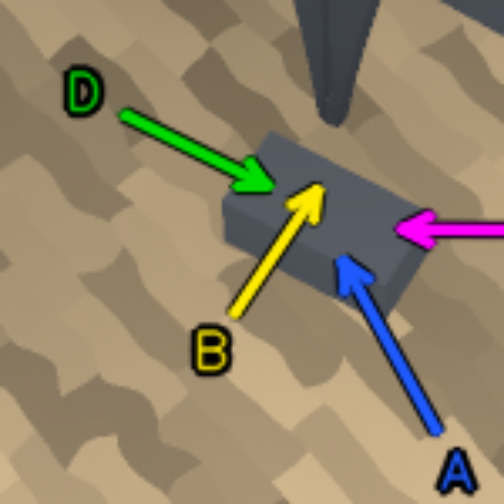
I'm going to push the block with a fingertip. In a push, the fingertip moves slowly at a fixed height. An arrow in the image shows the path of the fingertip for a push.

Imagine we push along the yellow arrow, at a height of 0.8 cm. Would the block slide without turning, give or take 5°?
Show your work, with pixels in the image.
The push goes from (234, 313) to (317, 190).
In the image, it goes mostly up.
The center of mass is at (326, 227). Projected to the push's height, it's at (326, 234).
The push's line passes left of the center of mass.
Pushing up, left of the center of mass, turns it clockwise.
Answer: No
